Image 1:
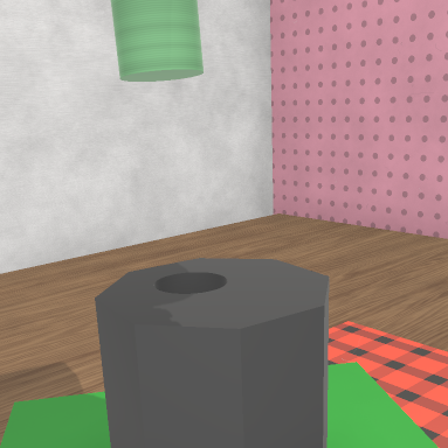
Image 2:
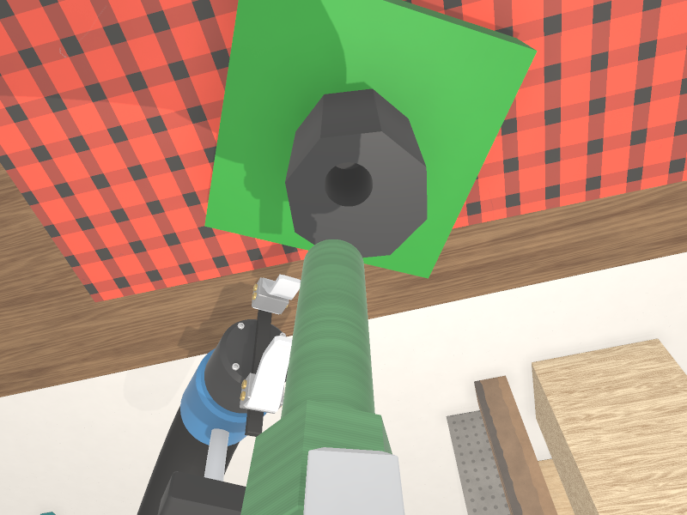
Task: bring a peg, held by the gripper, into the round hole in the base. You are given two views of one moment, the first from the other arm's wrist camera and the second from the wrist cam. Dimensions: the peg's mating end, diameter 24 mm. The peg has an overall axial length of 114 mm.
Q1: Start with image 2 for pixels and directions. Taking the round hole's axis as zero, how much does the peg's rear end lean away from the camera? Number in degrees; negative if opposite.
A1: -5.2
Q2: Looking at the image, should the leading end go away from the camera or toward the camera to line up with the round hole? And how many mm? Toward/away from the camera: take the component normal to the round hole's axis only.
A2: Toward, 4 mm
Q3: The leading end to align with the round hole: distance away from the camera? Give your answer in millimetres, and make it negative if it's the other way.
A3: -4
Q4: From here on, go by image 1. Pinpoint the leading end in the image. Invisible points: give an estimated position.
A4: [162, 75]
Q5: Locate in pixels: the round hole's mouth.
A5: [190, 282]
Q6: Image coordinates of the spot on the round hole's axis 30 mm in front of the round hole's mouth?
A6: [185, 191]
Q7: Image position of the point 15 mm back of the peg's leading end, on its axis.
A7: [156, 20]
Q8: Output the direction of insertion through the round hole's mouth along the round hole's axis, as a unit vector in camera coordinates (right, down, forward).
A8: [0.04, 0.96, 0.29]
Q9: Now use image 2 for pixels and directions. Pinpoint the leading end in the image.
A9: [333, 266]
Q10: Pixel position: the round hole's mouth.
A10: [348, 185]
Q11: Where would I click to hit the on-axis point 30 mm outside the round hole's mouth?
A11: [349, 214]
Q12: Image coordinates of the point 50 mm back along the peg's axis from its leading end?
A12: [330, 347]
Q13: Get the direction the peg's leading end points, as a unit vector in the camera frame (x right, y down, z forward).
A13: [0.00, -0.48, 0.88]
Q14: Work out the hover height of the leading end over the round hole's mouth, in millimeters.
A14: 65 mm
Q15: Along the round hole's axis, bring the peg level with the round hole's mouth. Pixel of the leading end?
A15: [334, 193]
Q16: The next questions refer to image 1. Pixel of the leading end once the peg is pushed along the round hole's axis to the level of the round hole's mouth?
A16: [176, 289]
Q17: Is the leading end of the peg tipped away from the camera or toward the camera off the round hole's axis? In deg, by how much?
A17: Toward, 4.6 degrees
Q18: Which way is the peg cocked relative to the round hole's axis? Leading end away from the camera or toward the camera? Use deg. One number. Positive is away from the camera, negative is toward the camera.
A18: -4.6
